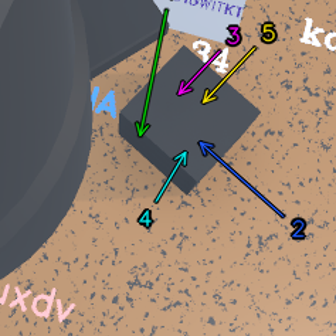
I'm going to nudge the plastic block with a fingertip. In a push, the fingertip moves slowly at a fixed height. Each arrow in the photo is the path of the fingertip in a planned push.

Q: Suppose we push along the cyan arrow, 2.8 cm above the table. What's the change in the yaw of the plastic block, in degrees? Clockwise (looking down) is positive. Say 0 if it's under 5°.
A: -9
